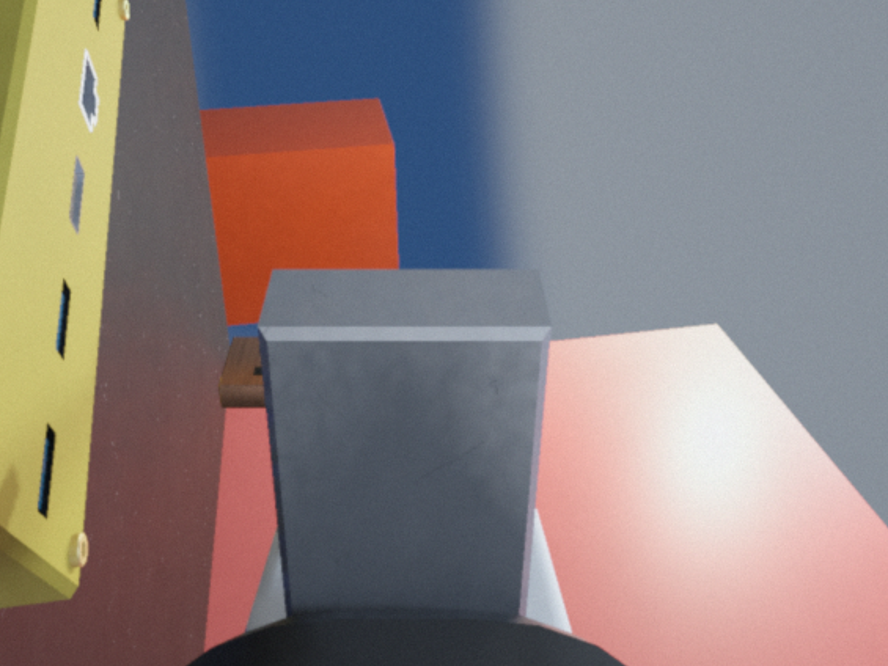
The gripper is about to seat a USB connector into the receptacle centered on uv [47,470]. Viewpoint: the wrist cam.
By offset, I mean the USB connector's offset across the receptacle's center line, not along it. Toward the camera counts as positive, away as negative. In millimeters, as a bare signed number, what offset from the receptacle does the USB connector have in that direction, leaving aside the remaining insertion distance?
-8
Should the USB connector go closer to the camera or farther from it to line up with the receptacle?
Closer
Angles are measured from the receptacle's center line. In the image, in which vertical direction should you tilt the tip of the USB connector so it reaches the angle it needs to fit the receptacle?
Down
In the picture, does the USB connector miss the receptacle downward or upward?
It misses upward in the picture.
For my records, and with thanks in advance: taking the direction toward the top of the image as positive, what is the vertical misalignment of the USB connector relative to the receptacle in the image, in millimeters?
+11 mm
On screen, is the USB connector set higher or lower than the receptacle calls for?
higher
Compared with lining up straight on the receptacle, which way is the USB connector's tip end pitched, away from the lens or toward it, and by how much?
Away from the lens, 6°
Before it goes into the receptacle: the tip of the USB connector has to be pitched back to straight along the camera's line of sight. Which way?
Toward the lens
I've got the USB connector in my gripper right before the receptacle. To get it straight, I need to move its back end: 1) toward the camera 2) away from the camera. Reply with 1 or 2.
2
